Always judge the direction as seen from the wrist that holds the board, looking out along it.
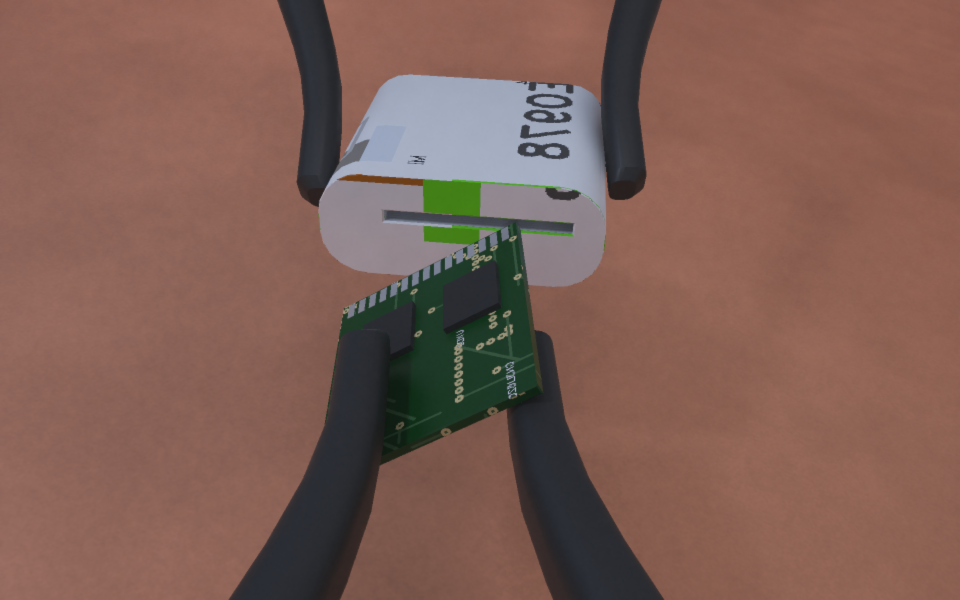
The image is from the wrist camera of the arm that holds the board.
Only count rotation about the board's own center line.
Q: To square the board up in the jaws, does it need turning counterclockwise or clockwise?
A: Clockwise
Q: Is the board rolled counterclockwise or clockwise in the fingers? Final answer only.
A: Counterclockwise
